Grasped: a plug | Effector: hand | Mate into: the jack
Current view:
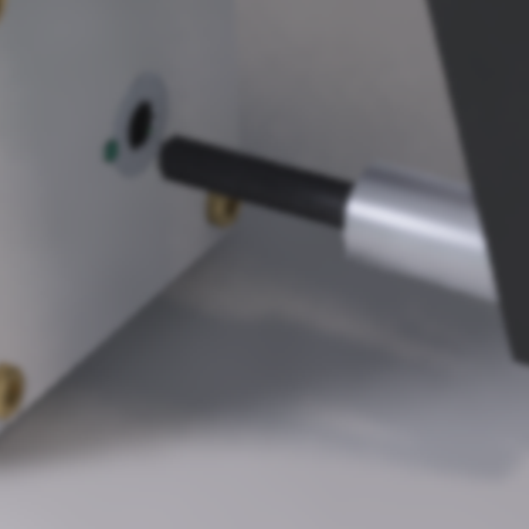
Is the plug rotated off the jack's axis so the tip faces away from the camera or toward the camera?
Toward
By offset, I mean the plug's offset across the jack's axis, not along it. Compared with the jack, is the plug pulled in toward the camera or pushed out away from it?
Pushed out
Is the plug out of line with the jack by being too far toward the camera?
No
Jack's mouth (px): (140, 125)
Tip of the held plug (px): (165, 155)
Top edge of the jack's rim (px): (146, 99)
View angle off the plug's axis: 65.9°
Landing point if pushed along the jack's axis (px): (142, 149)
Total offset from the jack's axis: 2 mm
